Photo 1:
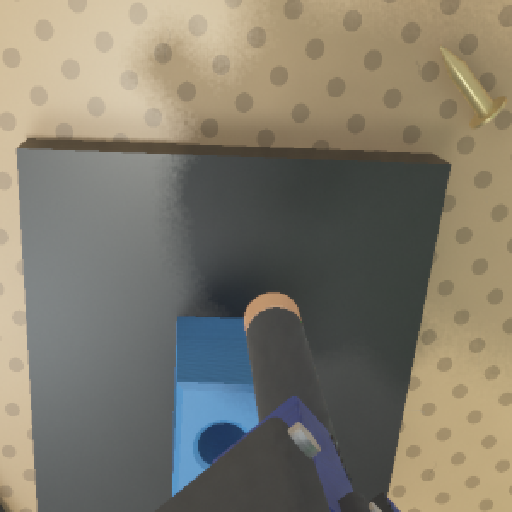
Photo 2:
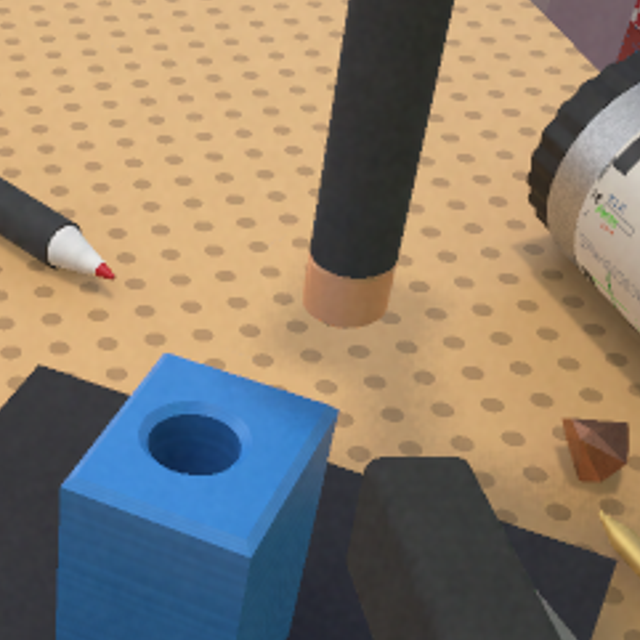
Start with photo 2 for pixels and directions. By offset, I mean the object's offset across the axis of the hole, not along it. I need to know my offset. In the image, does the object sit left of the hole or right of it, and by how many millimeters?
Right of it, 20 mm
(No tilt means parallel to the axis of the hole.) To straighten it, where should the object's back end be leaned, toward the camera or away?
It should be leaned away from the camera.
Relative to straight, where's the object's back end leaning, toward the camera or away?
It's leaning toward the camera.
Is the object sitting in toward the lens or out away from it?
out
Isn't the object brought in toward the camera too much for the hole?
No
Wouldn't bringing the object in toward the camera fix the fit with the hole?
Yes
